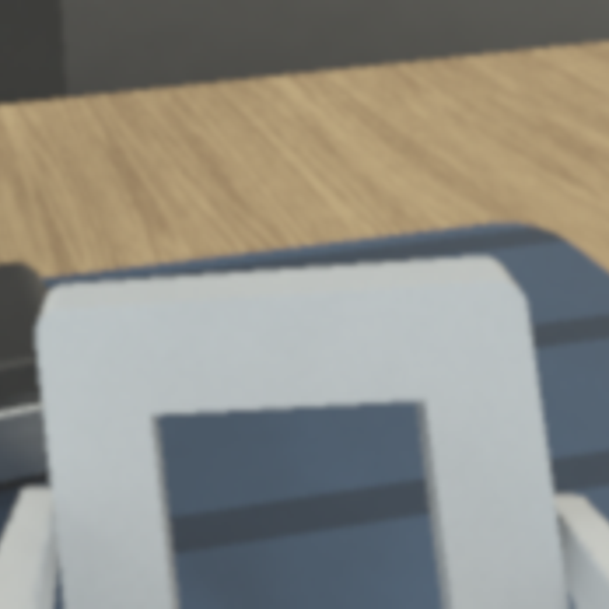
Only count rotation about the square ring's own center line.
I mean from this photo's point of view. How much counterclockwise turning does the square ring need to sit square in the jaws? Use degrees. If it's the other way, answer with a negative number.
-4
